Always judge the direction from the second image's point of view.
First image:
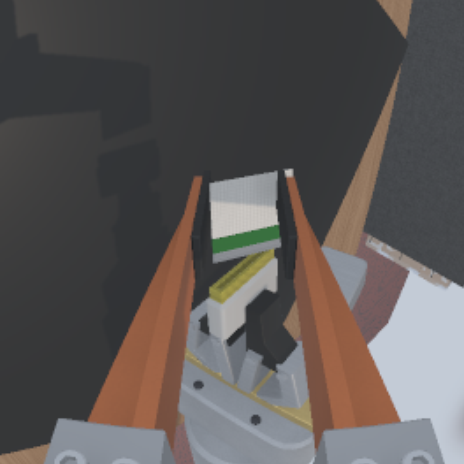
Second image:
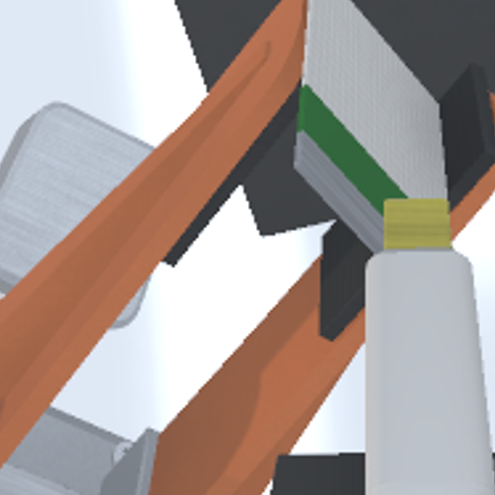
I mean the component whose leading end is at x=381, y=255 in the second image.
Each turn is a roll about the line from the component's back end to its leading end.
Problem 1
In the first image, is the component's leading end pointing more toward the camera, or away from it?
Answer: away
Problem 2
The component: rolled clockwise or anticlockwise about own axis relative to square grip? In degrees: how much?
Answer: 22 degrees clockwise
